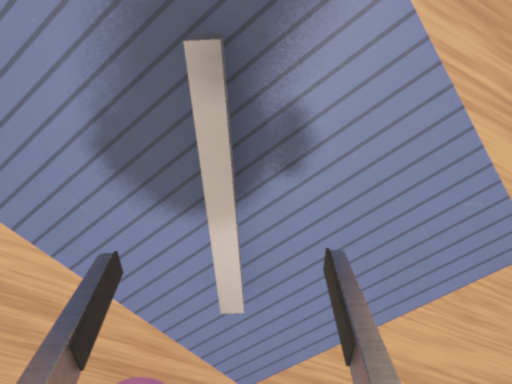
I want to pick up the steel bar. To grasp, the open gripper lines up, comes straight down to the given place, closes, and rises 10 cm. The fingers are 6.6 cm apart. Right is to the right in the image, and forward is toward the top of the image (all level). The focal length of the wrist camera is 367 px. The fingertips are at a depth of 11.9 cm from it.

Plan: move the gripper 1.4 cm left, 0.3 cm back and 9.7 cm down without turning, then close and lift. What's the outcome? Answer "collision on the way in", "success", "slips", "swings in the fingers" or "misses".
misses

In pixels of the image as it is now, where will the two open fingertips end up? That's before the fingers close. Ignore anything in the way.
(149, 144) and (268, 143)

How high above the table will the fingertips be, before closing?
2.3 cm

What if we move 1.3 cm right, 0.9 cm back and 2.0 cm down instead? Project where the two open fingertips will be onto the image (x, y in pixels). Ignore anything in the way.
(175, 243) and (347, 241)

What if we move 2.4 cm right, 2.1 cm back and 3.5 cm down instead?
(210, 240) and (361, 238)

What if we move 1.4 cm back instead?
(128, 291) and (320, 288)

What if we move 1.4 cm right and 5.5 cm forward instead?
(136, 92) and (405, 89)

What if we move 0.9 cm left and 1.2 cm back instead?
(100, 287) and (294, 285)
